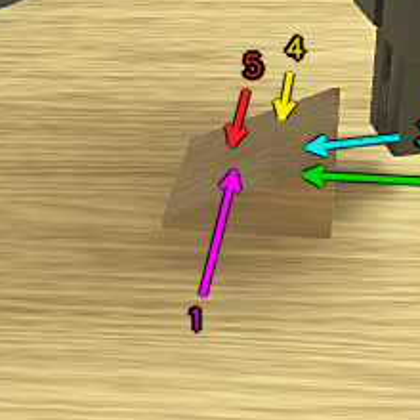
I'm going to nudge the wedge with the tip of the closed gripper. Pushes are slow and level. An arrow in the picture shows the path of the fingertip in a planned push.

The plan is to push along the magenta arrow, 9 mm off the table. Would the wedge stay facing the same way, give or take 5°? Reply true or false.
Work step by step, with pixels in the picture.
The push goes from (202, 294) to (233, 173).
In the picture, it goes mostly up.
The center of mass is at (275, 166).
The push's line passes left of the center of mass.
Pushing up, left of the center of mass, turns it clockwise.
Answer: false
